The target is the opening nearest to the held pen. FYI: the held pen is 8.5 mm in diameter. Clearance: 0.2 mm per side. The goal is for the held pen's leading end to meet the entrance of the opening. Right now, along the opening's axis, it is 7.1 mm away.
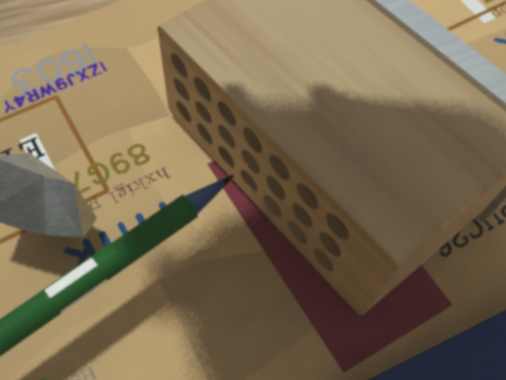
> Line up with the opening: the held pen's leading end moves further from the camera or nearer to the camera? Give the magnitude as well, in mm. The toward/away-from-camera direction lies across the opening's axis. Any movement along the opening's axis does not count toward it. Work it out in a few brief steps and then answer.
Leading end at (233, 175), opening at (250, 161)
Gap along the axis ≈ 7.1 mm
Pushed straight in, it lands at (250, 163)
Its miss has a component of 0.6 px further from the camera
Scale that way ≈ 1.16 px/mm
Offset = 0.6 / 1.16 = 0.5 mm
=> Nearer, 0.5 mm
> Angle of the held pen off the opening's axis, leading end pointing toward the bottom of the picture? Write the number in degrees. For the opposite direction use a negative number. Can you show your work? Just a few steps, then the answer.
Leading end at (233, 175)
50 mm back along its center line: (98, 269)
If it were straight, that would be at (98, 269)
The difference has a component of 0.0 px toward the top of the picture
At about 3.49 px/mm, that's 0.0 / 3.49 = 0.0 mm
Its tail end leans asin(0.0 / 50) = 0° that way
=> 0
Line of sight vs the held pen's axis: 71°
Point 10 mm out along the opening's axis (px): (225, 178)
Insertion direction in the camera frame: [0.78, -0.56, 0.30]
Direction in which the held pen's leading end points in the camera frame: [0.78, -0.56, 0.30]
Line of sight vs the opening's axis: 68°
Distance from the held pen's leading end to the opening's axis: 0.7 mm
